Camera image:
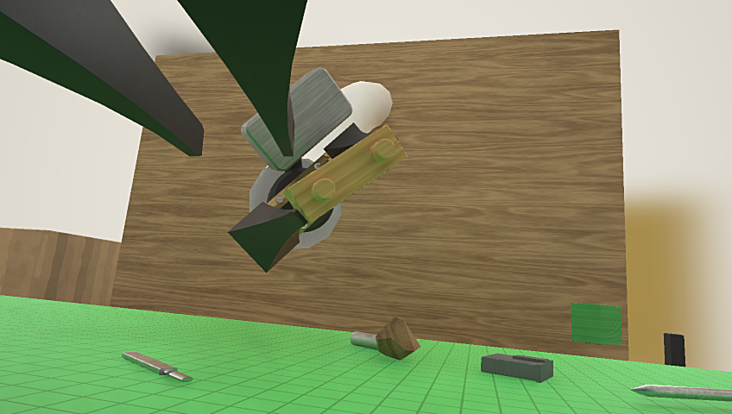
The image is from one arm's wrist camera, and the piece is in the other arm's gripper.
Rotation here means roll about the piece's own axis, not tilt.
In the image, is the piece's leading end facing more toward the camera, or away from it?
toward

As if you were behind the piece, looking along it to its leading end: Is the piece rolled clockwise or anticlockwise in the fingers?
anticlockwise

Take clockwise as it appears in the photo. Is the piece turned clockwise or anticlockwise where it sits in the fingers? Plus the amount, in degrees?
clockwise, 8°
